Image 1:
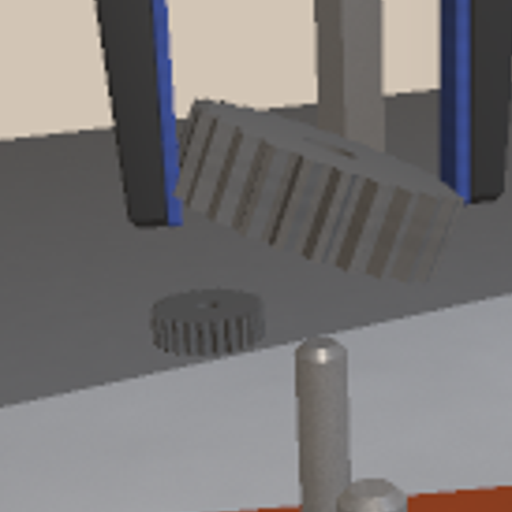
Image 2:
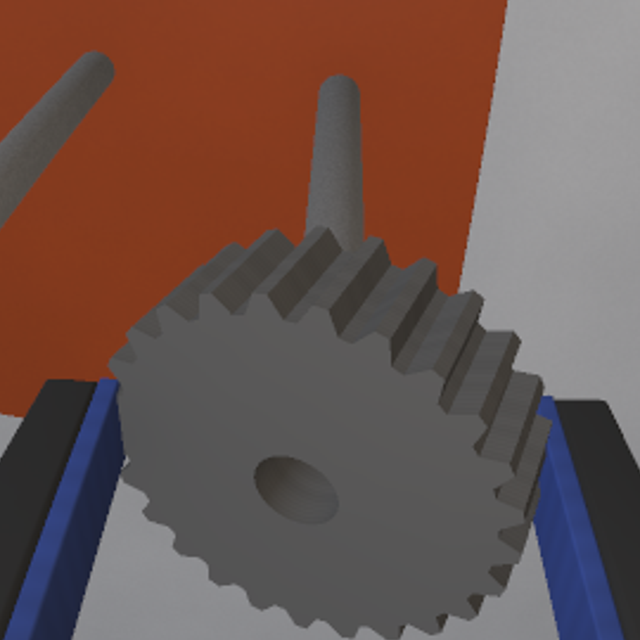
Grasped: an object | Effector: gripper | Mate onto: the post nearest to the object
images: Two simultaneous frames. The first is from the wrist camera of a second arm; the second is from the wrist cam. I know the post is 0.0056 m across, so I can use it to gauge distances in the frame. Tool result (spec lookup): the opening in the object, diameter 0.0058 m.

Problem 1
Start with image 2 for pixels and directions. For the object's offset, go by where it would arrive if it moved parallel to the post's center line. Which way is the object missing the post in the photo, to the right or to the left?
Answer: It's missing it to the right.
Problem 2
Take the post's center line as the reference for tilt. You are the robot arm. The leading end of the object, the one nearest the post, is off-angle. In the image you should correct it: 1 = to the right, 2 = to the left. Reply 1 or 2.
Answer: 2
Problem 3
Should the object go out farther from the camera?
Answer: No
